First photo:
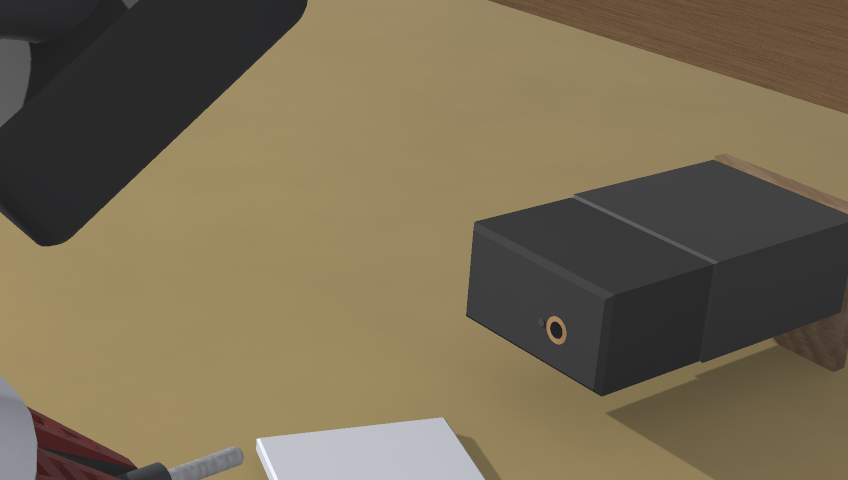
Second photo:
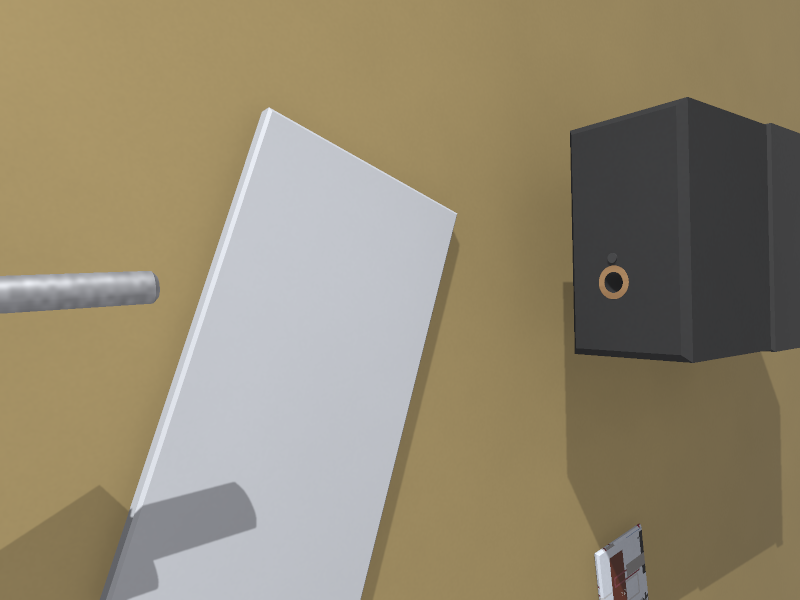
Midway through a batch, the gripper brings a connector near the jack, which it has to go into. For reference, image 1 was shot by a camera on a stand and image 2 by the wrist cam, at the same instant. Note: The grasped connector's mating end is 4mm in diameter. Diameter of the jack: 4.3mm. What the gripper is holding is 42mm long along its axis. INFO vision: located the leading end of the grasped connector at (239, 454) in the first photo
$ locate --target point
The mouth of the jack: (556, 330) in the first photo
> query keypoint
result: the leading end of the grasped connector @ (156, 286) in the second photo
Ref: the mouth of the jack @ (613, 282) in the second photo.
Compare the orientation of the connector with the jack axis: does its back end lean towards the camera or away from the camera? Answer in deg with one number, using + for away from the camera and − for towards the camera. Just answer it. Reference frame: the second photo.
0

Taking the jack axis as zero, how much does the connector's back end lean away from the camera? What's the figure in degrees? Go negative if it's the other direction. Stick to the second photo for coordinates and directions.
0

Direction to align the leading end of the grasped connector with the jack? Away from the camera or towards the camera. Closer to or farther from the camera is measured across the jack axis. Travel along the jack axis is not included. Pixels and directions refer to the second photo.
towards

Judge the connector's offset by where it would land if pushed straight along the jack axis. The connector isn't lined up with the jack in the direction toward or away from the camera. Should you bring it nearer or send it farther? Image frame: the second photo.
Nearer

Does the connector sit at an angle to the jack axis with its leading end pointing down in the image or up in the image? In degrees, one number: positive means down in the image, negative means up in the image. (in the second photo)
-2
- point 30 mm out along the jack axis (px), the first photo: (458, 361)
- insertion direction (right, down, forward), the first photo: [0.78, -0.20, 0.59]
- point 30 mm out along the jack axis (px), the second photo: (511, 283)
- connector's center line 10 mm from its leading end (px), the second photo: (63, 291)
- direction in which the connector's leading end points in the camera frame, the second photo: [0.80, -0.07, 0.60]
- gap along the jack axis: 0.0869 m
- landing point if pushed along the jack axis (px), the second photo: (590, 283)
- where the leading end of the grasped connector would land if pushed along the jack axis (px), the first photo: (554, 350)

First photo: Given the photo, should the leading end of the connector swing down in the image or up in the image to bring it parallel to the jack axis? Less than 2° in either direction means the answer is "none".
none

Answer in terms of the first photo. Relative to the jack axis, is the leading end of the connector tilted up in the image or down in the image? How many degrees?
1° up
